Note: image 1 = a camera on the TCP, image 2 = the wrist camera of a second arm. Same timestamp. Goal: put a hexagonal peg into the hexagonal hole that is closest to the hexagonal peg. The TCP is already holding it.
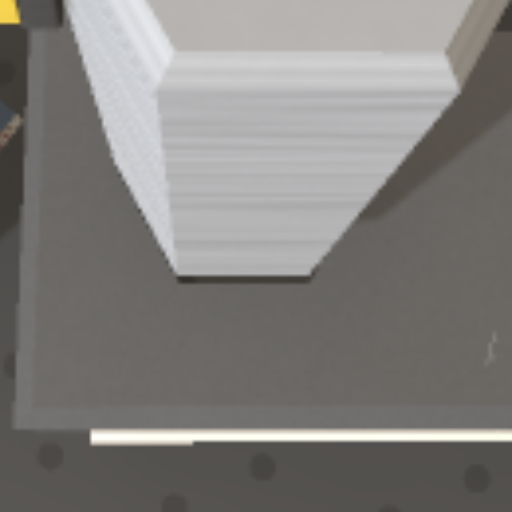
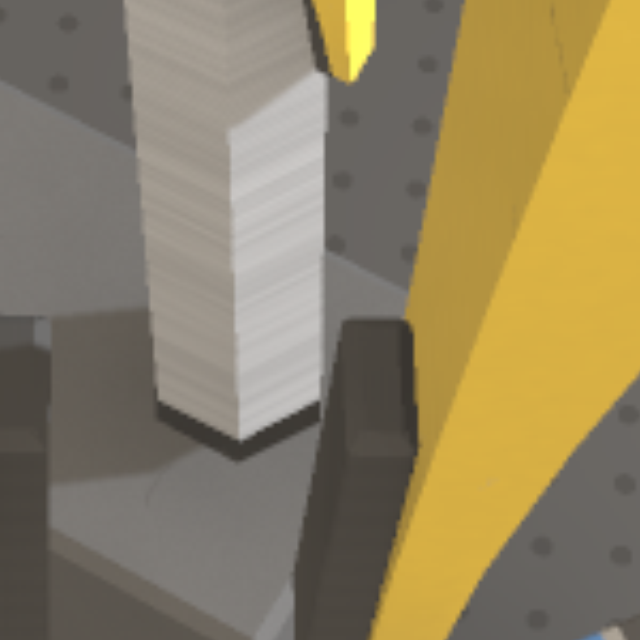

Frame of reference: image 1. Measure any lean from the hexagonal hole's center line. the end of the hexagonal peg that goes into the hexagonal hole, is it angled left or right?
left
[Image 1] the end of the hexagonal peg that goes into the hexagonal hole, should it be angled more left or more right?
right
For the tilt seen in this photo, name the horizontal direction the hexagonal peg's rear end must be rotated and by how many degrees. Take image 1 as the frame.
Left, 5°
